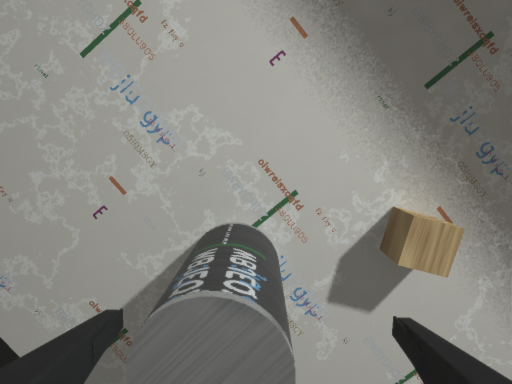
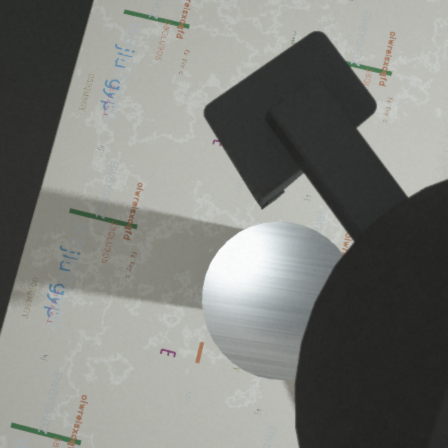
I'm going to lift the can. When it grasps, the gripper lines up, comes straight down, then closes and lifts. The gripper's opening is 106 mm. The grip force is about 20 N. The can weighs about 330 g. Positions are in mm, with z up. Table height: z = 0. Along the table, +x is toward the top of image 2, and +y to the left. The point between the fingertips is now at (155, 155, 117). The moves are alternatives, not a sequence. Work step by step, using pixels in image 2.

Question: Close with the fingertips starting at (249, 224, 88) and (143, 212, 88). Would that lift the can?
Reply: Open fingertips: (190, 119) and (211, 317)
Their height above the table: 88 mm
Way in: a finger hits the can at (216, 334).
Answer: No

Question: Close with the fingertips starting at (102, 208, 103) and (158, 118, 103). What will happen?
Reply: Open fingertips: (217, 414) and (406, 293)
Their height above the table: 103 mm
Way in: clear.
The fingers overlap it by 19 mm from their tips.
They meet a corner or a slope.
That's too steep for friction to hold.
Answer: It slips out as the fingers close.
